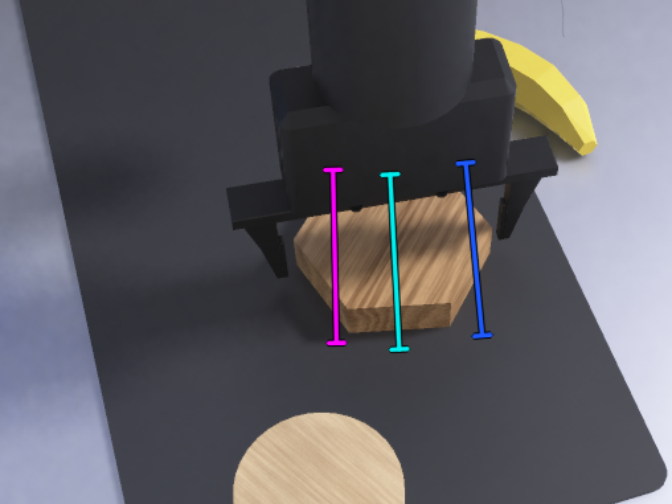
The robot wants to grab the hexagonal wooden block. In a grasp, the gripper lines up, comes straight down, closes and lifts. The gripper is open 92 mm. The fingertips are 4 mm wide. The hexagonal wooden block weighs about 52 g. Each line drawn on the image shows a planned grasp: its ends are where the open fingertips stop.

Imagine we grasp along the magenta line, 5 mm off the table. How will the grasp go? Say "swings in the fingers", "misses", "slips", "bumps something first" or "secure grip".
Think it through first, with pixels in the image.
Open fingertips: (333, 169) and (336, 342)
Way in: clear.
The fingers overlap it by 13 mm from their tips.
They meet a corner or a slope.
That's too steep for friction to hold.
Answer: slips
